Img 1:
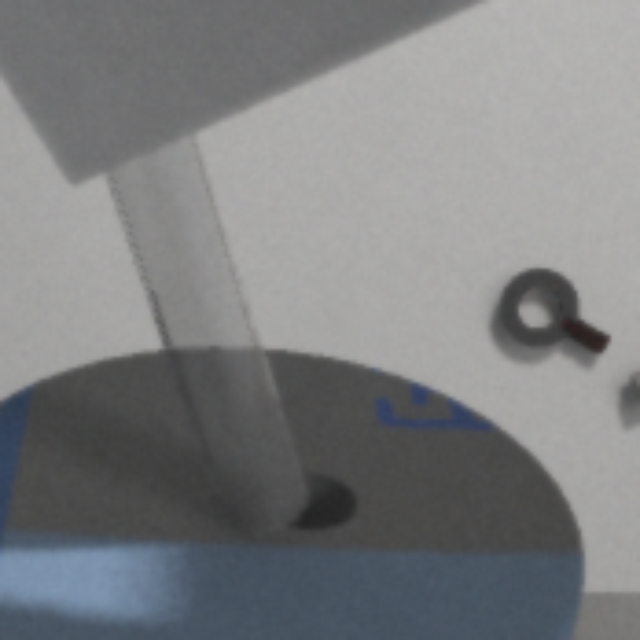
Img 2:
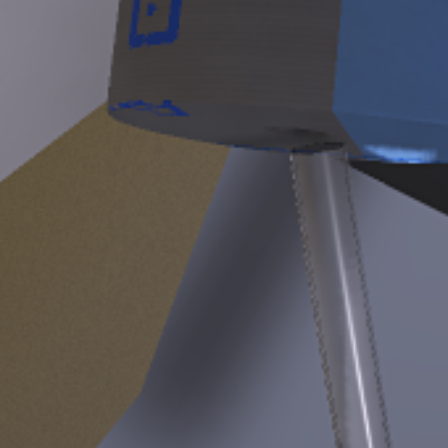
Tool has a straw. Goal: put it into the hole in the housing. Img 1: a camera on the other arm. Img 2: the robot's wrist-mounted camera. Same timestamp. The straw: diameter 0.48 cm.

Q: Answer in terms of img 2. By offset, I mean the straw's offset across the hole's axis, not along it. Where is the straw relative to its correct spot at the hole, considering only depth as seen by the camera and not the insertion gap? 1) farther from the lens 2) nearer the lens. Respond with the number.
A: 1

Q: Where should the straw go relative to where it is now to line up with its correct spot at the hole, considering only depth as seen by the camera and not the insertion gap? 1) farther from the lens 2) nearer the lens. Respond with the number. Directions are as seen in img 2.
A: 2

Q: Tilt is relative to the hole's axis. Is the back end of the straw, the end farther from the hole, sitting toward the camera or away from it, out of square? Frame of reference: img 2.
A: Away from it

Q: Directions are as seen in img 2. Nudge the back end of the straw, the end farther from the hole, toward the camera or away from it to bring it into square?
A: Toward the camera

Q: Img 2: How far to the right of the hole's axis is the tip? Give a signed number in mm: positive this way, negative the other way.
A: 1.9

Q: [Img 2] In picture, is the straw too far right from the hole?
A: Yes

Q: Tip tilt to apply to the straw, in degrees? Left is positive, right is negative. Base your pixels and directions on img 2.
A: -13°

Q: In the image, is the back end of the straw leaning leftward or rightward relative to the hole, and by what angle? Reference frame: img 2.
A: Rightward, 13°

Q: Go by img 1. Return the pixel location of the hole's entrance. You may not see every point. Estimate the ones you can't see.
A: [309, 500]

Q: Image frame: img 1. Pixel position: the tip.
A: [264, 501]

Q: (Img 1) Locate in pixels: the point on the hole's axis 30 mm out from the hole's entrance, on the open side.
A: [356, 10]

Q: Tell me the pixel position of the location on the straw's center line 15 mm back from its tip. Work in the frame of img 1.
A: [201, 309]

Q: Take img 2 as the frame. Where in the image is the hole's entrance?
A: [296, 131]

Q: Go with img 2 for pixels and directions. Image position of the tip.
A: [317, 148]

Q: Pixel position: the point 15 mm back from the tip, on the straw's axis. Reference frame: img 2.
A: [343, 317]

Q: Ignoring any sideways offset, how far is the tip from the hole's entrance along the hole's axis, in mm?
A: 1.0 mm

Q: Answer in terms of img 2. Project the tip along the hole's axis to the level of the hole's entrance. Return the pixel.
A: [318, 136]

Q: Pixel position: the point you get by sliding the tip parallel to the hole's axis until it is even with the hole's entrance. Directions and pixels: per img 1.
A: [263, 515]
